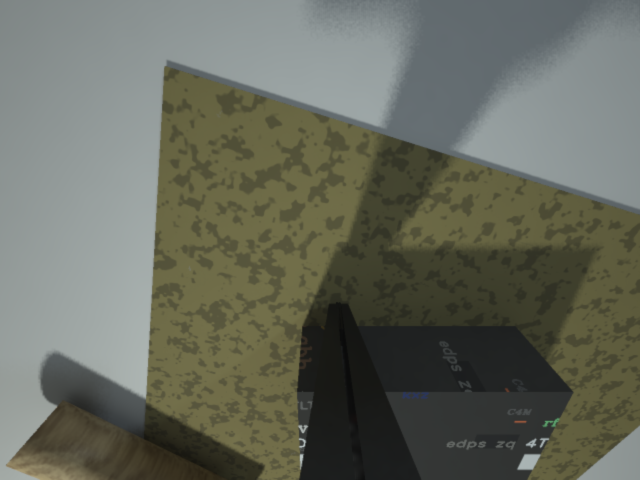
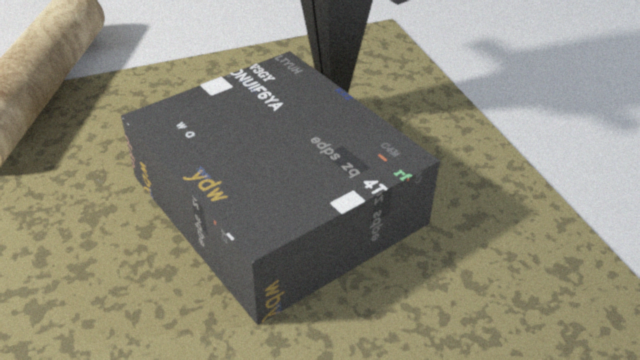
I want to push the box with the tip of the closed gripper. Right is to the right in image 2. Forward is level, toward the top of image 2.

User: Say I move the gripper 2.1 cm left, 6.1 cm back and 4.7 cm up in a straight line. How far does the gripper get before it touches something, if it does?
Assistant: About 1.5 cm
